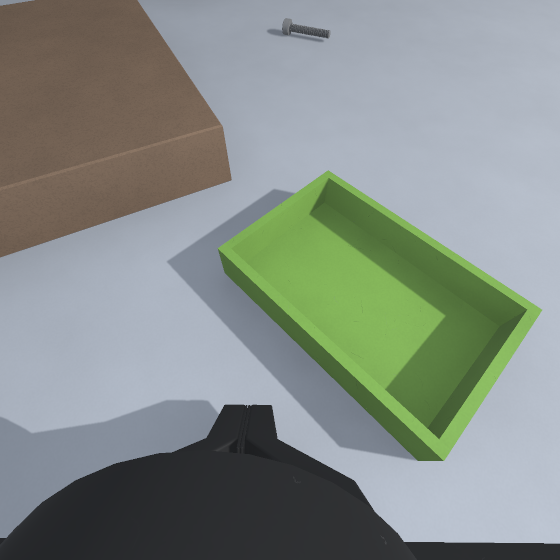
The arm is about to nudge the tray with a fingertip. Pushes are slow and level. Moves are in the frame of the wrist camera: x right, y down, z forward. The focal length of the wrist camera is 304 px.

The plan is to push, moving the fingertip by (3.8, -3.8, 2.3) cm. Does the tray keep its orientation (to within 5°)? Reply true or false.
true

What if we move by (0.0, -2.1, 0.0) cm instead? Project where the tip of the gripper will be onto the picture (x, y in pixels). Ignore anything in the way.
(248, 364)
